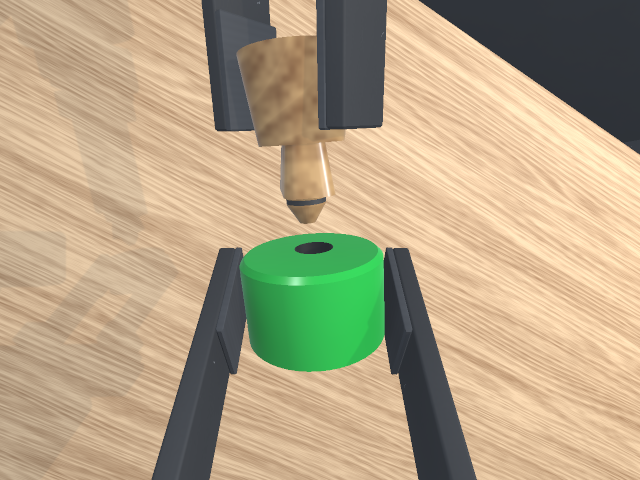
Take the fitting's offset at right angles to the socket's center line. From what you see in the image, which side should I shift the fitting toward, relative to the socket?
The right
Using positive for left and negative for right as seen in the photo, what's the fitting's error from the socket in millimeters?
+1.3 mm
